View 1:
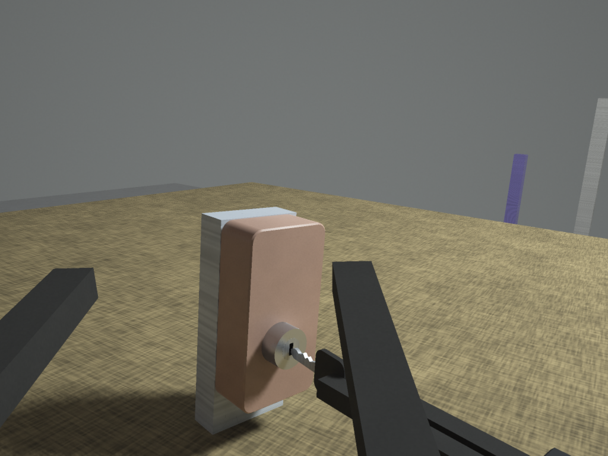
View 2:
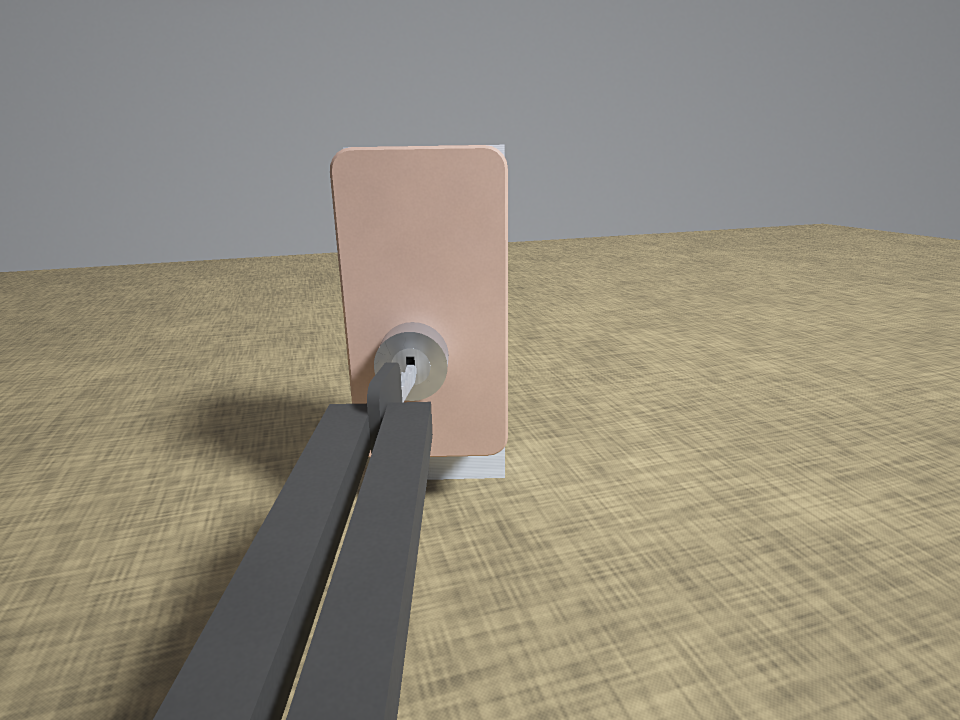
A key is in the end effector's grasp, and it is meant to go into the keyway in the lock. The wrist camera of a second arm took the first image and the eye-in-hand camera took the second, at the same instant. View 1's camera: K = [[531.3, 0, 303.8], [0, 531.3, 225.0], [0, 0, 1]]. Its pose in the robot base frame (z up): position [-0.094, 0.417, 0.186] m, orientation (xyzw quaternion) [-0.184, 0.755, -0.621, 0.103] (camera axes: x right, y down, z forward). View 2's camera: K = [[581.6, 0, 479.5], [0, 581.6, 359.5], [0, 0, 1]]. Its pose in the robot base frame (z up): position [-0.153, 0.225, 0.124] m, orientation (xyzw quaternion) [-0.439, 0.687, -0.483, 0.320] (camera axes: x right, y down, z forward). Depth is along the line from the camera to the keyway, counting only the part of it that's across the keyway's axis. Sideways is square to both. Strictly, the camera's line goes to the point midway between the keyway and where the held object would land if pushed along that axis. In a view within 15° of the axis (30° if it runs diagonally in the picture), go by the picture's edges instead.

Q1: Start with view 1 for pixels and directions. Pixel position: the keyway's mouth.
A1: [291, 349]
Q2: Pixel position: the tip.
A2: [292, 350]
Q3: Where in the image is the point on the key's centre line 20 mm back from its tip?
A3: [314, 365]
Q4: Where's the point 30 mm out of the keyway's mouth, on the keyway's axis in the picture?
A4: [331, 371]
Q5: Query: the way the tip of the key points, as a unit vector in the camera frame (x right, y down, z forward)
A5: [-0.59, -0.20, 0.78]
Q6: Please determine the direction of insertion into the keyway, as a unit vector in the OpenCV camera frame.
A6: [-0.68, -0.20, 0.71]
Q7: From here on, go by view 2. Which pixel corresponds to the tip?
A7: [413, 369]
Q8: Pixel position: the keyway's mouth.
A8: [410, 367]
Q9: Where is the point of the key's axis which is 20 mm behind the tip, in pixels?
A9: [398, 393]
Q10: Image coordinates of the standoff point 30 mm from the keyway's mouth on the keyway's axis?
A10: [400, 406]
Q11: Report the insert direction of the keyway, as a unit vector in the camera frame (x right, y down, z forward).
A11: [-0.02, -0.33, 0.94]
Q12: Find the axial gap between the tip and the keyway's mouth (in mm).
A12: 0
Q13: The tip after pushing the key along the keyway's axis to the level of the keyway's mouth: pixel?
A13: [413, 369]
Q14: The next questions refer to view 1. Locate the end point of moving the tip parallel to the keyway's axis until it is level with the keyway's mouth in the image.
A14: [291, 350]
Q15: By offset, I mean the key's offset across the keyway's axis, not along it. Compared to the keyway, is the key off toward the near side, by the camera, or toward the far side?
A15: Toward the far side, 1 mm.
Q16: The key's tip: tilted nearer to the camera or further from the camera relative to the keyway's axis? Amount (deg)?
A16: 6.0° further
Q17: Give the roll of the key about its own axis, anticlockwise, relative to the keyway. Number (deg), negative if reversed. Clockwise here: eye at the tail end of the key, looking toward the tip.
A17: 0.1
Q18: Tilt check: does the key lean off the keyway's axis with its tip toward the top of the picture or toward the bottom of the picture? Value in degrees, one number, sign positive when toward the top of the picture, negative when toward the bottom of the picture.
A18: 3.2
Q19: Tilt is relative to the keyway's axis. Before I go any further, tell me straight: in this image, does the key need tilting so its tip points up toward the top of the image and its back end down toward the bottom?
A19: No
